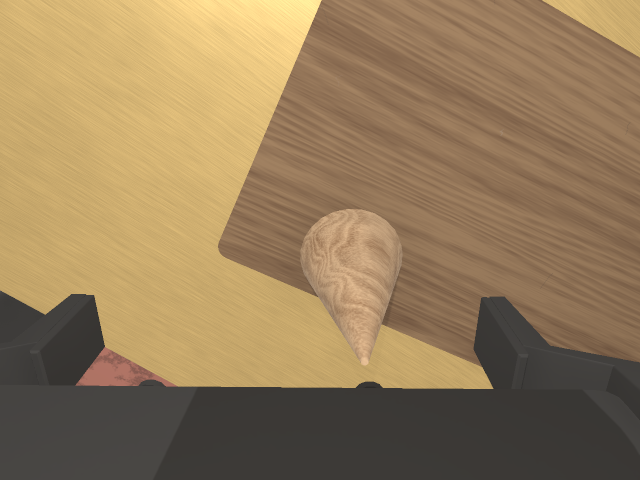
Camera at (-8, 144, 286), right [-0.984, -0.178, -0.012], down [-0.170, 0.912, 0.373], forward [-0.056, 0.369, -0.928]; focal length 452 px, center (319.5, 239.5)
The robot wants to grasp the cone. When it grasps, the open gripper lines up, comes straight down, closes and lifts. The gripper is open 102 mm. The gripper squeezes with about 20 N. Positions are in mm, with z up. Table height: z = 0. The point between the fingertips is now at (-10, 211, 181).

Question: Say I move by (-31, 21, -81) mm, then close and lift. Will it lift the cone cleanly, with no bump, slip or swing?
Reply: No.
